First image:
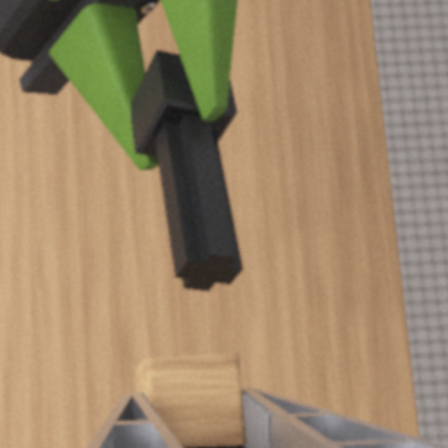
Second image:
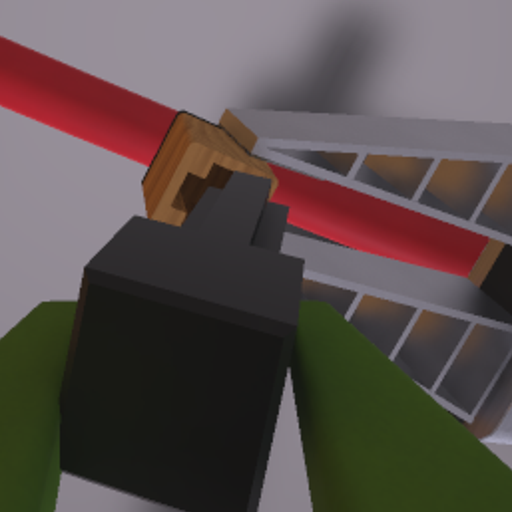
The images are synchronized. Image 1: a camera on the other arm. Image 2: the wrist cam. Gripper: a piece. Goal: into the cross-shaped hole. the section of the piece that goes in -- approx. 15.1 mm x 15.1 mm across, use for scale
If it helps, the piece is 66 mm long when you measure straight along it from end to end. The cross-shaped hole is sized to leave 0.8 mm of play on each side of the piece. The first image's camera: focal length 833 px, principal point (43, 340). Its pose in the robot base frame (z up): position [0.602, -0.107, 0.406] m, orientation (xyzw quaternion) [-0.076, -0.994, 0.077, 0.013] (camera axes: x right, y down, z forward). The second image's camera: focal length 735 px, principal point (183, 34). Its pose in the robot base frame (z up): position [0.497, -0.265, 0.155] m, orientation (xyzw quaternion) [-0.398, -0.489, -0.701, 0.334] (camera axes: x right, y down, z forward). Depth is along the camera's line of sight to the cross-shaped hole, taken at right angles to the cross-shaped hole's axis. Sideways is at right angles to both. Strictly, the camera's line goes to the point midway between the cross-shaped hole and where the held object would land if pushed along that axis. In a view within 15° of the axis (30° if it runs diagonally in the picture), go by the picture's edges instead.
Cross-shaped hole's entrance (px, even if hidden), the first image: (184, 362)
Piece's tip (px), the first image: (209, 273)
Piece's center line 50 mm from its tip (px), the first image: (183, 124)
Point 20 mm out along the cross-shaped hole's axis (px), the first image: (178, 281)
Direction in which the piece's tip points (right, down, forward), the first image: [0.04, 0.86, -0.50]
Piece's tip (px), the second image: (245, 214)
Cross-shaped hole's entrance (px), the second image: (213, 203)
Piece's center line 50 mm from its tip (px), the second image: (195, 331)
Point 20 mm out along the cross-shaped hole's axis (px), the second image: (230, 249)
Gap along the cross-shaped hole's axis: 2.19 cm
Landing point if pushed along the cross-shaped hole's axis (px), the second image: (224, 169)
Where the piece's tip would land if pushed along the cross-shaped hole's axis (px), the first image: (216, 361)
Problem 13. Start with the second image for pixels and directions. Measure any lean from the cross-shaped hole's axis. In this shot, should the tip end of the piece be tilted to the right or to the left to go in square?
It should be tilted to the left.
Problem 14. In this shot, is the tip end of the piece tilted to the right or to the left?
It's tilted to the right.
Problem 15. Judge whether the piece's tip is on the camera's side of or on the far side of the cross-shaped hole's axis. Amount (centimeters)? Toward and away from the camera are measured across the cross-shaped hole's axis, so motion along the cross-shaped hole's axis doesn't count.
Camera's side, 0.64 cm
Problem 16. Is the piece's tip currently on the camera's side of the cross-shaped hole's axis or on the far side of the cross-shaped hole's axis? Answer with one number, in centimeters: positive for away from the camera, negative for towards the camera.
-0.64
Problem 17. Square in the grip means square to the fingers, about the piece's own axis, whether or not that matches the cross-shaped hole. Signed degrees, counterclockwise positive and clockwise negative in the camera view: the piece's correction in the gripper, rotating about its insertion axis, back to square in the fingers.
11°
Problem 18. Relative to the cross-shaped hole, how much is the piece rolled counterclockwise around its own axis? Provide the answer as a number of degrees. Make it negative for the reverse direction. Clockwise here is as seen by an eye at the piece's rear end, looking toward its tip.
16
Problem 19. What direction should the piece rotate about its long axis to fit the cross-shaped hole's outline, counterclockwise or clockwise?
Clockwise
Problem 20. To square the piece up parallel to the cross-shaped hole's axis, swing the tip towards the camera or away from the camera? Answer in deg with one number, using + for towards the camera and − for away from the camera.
16
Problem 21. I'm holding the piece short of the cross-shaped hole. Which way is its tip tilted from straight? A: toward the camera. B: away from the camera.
B
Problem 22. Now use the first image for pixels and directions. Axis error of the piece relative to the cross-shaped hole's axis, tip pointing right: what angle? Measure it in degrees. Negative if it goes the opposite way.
4
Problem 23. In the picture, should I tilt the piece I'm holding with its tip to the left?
Yes
